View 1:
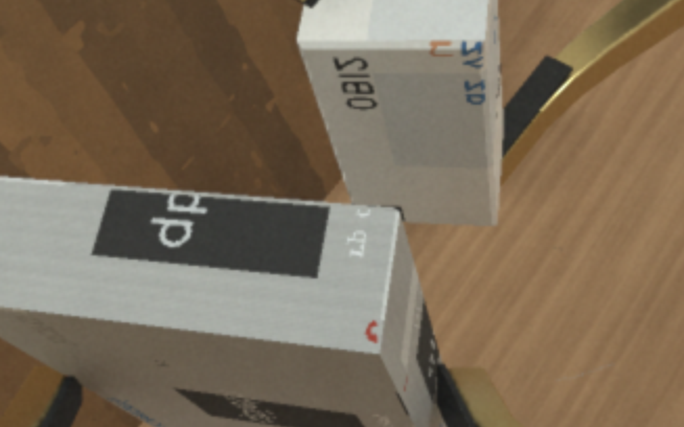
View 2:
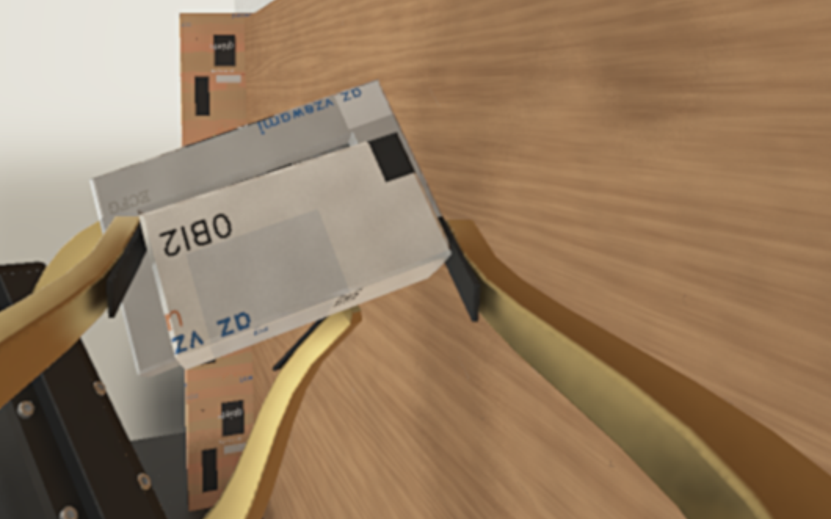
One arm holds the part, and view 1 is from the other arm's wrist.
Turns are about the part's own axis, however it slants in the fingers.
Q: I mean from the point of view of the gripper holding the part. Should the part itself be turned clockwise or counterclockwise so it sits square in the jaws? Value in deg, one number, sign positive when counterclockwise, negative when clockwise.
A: -21

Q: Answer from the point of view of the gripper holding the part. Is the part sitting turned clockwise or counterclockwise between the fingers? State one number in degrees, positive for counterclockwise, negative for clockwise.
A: 21

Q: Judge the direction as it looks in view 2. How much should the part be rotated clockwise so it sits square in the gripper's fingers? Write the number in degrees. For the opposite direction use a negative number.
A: 21
